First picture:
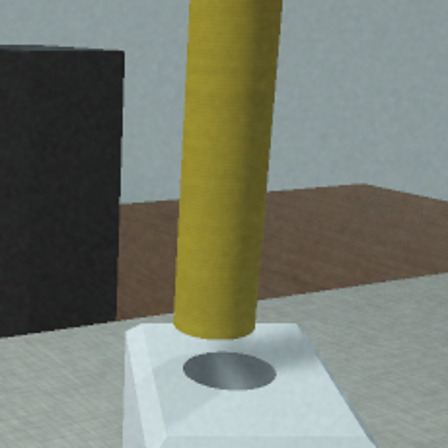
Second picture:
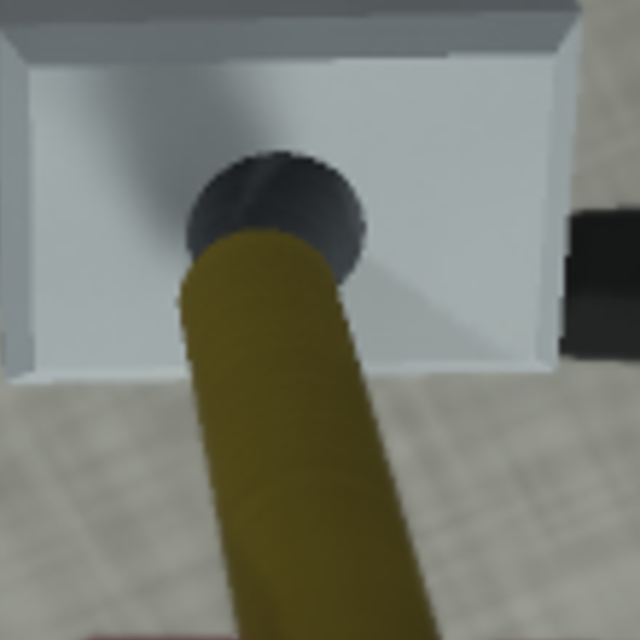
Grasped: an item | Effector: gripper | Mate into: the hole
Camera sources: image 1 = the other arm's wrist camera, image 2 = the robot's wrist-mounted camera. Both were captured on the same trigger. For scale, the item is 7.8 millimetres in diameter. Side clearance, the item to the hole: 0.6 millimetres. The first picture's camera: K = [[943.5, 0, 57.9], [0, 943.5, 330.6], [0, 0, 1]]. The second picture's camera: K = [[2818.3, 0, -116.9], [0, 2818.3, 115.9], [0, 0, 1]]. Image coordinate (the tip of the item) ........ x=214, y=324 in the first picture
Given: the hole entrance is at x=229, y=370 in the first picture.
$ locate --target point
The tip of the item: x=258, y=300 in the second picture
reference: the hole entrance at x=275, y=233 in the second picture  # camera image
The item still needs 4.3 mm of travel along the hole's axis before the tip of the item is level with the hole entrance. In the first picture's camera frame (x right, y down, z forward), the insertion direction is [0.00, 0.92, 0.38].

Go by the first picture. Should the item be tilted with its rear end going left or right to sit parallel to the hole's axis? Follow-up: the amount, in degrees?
0.0°
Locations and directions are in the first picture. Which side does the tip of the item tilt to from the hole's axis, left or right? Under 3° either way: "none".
none
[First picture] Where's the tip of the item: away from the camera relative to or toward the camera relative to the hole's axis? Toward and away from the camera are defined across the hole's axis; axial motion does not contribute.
away
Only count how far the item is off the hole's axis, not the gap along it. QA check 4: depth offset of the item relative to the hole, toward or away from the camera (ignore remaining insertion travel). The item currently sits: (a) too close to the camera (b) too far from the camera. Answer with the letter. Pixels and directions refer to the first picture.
b
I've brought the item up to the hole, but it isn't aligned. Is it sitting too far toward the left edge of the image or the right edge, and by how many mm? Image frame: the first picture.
The left edge, 1.8 mm
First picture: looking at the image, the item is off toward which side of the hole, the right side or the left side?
the left side
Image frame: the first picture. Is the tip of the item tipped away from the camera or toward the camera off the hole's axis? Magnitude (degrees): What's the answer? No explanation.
0.0°
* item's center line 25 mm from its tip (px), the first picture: x=232, y=57
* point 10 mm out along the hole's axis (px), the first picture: x=236, y=273
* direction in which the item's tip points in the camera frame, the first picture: [0.00, 0.92, 0.38]
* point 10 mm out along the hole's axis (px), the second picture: x=300, y=327
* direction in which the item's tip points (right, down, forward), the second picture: [0.01, -0.40, 0.92]
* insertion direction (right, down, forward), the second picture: [0.01, -0.40, 0.92]
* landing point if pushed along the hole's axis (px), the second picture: x=248, y=261
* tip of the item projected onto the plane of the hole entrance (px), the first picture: x=211, y=364
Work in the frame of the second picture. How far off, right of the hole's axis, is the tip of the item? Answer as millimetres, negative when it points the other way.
-1.7
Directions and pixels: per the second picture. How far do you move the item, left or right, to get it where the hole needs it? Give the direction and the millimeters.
1.7 mm right
